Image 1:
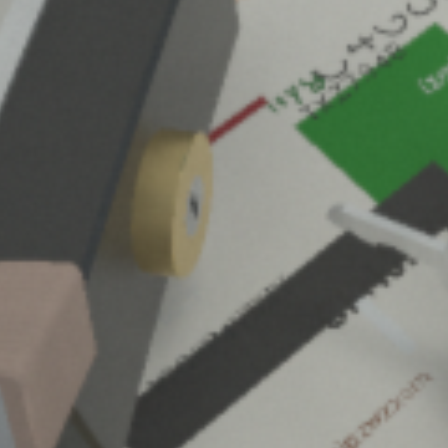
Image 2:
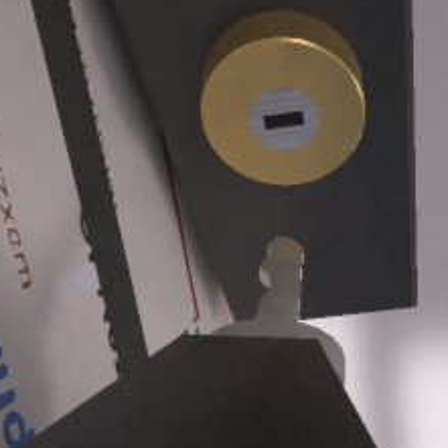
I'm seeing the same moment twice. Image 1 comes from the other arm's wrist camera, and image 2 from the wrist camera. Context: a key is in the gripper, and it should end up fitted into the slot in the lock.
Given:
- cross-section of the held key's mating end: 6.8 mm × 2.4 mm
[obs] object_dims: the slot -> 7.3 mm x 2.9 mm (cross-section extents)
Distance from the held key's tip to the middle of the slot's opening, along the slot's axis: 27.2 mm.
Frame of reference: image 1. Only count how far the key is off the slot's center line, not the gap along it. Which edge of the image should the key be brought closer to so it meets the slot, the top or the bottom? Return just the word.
bottom

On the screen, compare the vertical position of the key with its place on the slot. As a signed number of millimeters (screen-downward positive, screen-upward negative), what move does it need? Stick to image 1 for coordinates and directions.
+2 mm

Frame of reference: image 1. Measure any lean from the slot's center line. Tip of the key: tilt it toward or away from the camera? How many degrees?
Toward, 7°

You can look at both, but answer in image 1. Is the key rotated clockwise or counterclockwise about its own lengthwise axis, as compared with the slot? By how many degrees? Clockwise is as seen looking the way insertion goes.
clockwise, 10°

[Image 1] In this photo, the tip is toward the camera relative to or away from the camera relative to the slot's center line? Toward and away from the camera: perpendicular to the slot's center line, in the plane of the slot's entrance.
away
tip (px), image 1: (329, 212)
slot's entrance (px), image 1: (194, 206)
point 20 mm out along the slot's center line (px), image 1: (290, 219)
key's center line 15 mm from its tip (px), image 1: (397, 239)
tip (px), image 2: (283, 243)
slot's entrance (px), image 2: (283, 120)
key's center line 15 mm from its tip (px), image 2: (277, 292)
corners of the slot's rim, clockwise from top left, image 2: (262, 115), (302, 110), (304, 124), (265, 130)
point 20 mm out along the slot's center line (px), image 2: (285, 195)
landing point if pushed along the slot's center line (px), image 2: (281, 137)
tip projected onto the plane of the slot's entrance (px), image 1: (199, 194)

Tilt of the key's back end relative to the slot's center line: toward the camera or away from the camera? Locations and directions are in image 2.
toward

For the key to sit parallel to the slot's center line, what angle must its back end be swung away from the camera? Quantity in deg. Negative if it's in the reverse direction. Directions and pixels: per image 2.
16
